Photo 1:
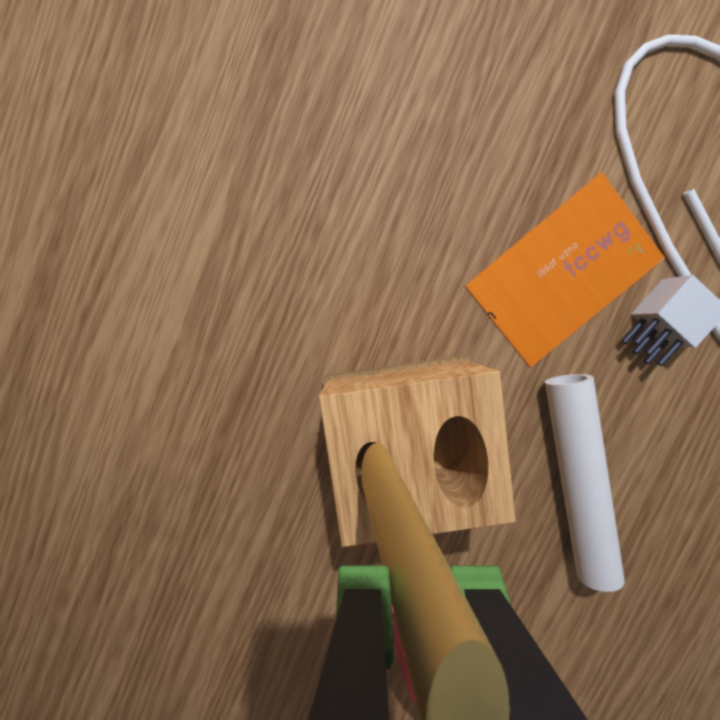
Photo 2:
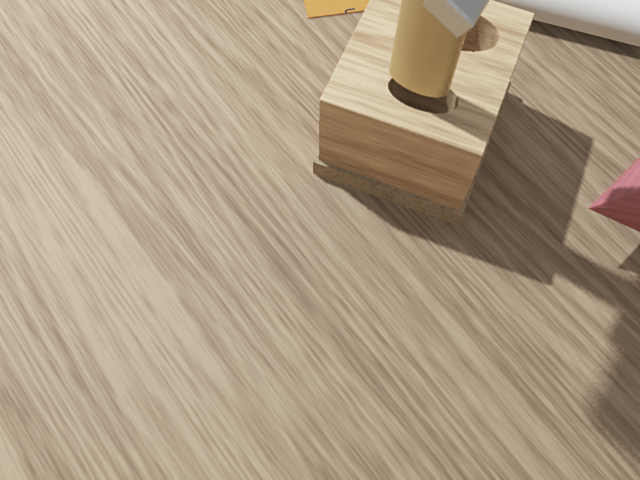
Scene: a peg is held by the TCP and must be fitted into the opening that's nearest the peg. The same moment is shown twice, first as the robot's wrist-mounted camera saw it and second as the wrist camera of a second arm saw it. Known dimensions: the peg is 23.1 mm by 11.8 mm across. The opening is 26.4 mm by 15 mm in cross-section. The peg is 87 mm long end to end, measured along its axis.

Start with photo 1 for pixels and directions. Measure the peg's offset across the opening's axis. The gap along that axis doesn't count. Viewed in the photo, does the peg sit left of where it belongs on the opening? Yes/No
No
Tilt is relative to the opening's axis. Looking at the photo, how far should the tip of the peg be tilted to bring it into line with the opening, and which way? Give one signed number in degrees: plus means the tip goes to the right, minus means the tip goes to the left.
5°
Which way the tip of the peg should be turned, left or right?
It should be turned to the right.
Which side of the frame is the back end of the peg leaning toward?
Right
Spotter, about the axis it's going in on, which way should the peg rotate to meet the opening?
Counterclockwise
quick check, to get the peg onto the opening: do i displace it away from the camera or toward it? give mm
away from the camera, 2.7 mm
